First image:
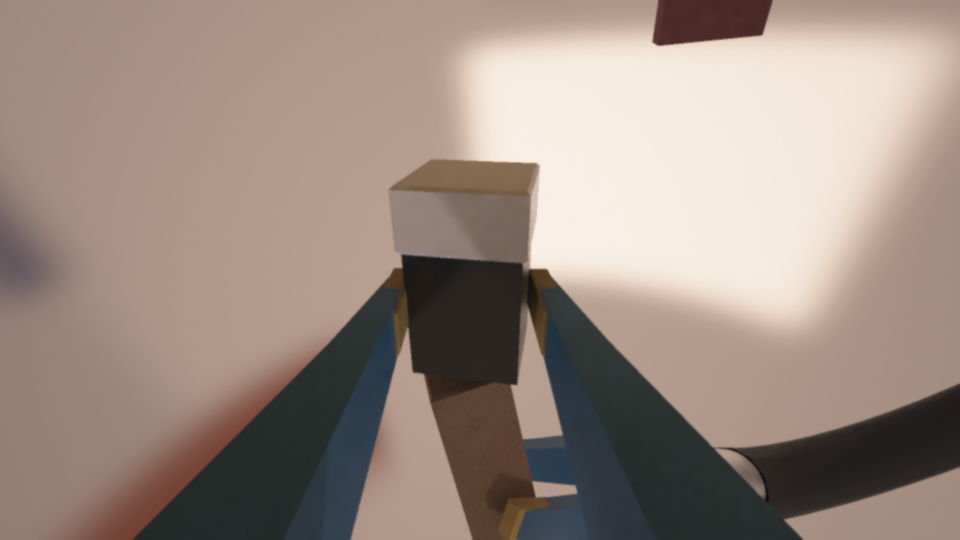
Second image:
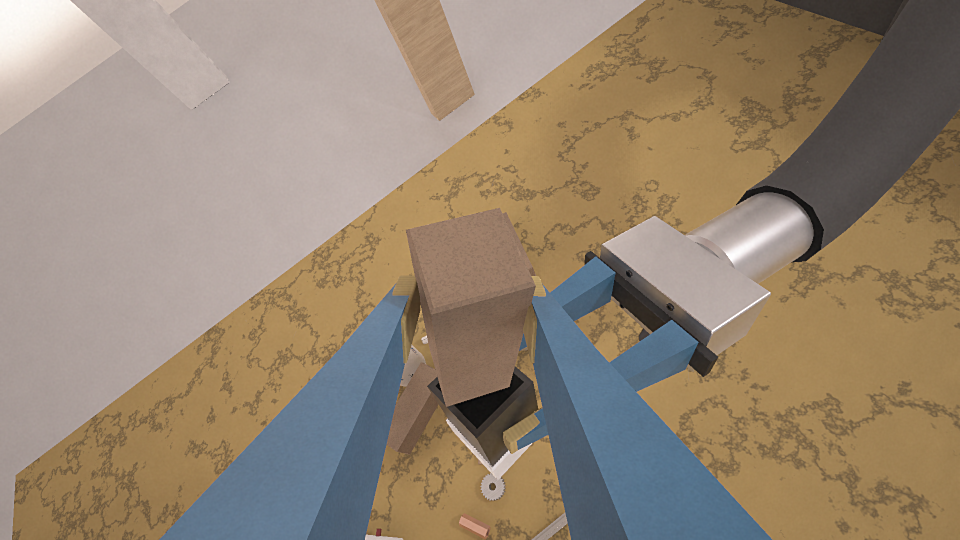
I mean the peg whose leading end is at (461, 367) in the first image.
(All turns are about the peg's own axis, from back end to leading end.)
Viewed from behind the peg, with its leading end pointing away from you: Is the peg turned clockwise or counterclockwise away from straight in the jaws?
Counterclockwise

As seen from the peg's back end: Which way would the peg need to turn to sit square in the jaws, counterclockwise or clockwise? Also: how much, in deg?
18° clockwise

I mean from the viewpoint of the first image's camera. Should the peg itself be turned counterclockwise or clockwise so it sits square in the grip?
Counterclockwise

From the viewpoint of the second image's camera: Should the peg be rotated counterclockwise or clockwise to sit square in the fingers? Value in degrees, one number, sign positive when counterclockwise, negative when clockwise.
-18
